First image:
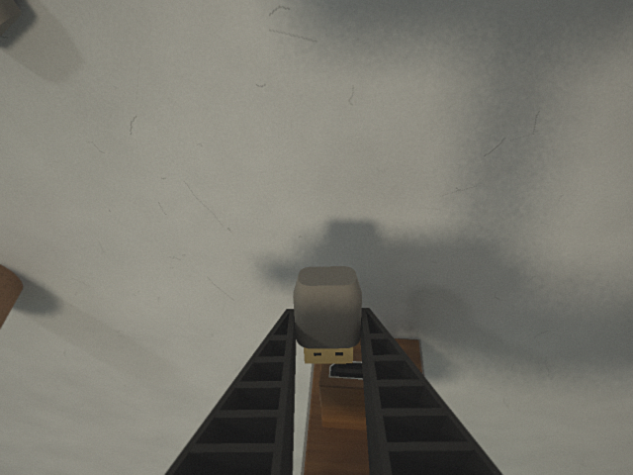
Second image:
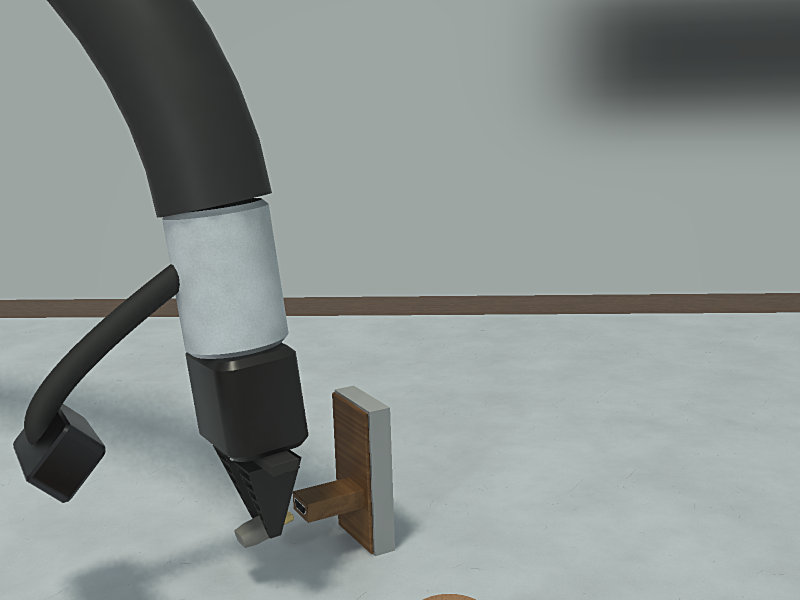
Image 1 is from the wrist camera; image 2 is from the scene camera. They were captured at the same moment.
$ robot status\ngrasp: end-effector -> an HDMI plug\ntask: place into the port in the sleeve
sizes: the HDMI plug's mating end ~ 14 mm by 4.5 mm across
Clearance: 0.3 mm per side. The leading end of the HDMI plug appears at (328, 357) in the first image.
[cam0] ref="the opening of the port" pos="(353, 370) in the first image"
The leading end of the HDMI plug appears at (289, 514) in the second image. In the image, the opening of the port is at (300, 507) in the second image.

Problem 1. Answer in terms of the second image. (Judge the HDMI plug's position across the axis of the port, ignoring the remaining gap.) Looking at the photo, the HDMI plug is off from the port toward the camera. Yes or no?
Yes
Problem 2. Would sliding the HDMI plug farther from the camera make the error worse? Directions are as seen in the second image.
No
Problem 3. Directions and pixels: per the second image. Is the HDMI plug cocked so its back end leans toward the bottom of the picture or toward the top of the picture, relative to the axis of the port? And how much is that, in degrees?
down, 12°
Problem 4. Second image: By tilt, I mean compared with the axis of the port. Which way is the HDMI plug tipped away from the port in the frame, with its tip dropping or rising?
rising
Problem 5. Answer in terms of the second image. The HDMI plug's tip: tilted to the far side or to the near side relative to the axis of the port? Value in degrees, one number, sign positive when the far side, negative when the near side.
-6
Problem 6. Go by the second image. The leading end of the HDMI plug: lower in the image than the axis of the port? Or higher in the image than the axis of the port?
lower
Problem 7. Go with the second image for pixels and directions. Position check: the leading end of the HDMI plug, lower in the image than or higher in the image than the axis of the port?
lower
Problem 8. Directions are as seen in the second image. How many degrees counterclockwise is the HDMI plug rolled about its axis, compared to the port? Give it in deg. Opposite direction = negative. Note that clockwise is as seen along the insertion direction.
5
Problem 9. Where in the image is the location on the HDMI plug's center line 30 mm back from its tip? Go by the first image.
(327, 278)
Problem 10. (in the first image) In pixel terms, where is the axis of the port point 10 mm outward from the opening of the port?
(354, 354)
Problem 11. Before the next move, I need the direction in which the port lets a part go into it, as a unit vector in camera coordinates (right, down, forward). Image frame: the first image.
[0.04, 0.70, 0.72]
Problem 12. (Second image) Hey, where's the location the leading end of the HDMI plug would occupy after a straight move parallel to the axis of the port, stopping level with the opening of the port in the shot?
(305, 509)
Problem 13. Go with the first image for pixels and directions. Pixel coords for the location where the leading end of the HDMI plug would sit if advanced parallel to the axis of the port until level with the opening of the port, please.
(329, 372)
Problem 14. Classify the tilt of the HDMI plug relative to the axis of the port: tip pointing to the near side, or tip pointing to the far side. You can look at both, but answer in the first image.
near side
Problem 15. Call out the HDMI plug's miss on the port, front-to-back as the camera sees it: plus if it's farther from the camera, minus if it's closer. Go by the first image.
-1.2 mm
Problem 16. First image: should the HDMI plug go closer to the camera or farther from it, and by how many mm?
farther from the camera, 1.2 mm
